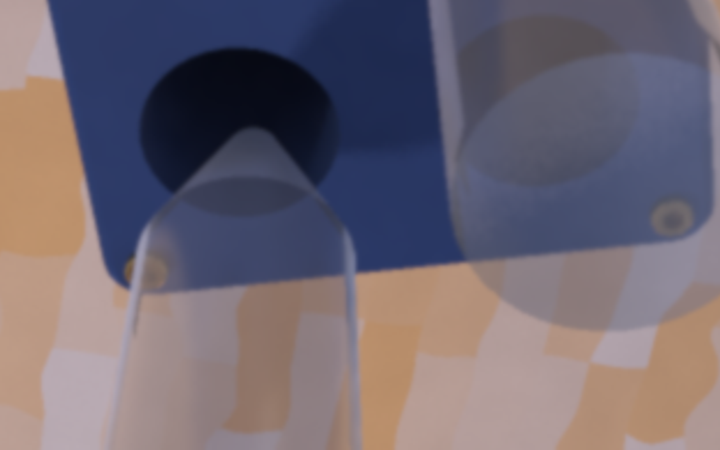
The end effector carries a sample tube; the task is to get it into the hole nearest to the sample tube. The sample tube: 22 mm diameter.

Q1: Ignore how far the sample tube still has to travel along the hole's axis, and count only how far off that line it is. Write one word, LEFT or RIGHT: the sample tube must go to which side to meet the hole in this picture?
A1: LEFT
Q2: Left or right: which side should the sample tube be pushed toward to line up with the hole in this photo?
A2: left
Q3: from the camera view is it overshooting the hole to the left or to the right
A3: to the right
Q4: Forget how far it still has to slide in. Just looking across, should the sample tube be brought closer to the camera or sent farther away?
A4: closer
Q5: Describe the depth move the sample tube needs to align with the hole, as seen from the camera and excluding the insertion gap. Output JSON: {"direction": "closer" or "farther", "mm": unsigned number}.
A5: {"direction": "closer", "mm": 0.7}
